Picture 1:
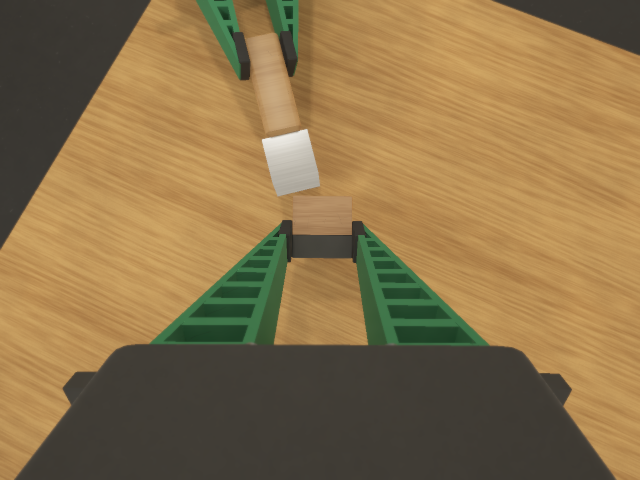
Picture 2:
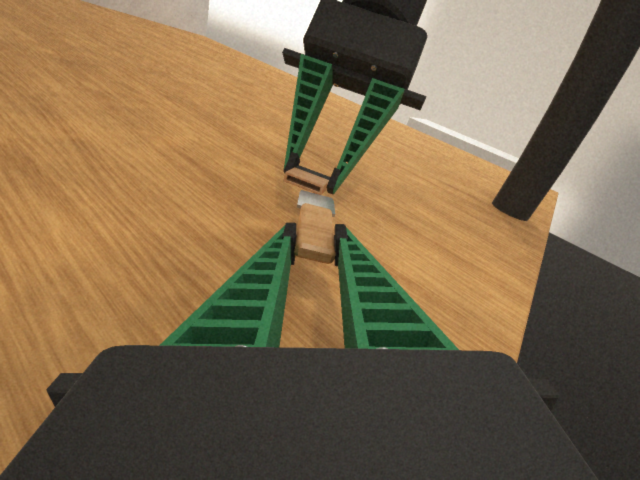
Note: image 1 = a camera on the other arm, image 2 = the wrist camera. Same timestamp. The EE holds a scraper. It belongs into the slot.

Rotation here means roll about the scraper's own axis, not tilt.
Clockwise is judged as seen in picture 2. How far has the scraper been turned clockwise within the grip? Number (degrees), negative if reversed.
+13
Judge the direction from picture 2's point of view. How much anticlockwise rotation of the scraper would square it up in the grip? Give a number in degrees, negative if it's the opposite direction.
+13
